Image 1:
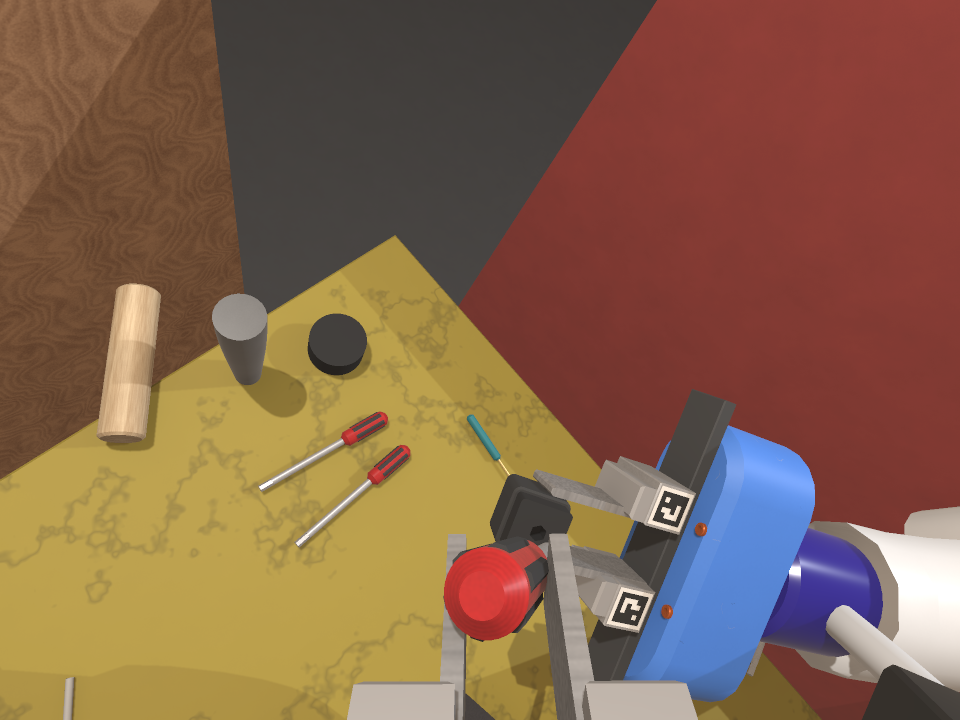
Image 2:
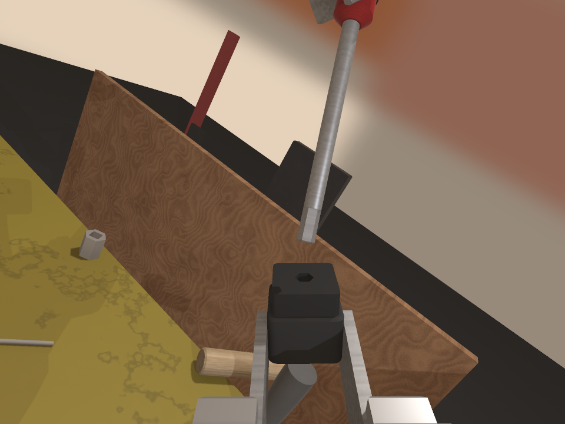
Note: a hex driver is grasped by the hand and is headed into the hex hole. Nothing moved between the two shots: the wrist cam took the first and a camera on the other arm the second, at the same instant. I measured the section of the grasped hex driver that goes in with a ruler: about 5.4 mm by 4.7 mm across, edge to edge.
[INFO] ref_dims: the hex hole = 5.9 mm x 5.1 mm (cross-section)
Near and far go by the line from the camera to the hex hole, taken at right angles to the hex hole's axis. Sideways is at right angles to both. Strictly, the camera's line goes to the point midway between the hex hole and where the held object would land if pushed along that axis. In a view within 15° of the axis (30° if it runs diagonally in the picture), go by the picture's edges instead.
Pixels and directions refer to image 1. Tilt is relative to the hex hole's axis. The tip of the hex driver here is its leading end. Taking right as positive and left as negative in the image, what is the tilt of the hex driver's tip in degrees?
6.0°
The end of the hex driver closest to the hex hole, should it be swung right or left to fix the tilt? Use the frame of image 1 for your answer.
It should be swung left.
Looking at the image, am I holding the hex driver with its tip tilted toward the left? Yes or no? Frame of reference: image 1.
No
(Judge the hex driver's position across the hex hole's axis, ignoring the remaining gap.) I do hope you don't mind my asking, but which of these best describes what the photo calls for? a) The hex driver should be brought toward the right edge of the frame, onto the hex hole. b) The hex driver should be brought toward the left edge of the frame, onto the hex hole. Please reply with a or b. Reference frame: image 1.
b
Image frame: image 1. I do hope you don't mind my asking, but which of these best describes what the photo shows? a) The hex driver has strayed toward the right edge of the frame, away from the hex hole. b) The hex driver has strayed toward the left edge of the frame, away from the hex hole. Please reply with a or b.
a
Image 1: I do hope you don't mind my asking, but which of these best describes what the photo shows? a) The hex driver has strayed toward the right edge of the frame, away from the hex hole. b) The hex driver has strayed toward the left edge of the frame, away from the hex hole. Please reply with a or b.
a
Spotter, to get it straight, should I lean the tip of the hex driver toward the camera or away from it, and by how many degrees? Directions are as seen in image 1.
Toward the camera, 26.9°
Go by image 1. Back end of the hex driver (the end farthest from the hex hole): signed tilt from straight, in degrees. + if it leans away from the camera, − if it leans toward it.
-26.9°
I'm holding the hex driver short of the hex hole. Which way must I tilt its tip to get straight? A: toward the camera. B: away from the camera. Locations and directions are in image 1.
A
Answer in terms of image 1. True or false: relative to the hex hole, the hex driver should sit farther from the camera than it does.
False
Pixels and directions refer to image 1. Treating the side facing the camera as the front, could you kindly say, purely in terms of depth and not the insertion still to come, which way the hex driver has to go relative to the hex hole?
Toward the front
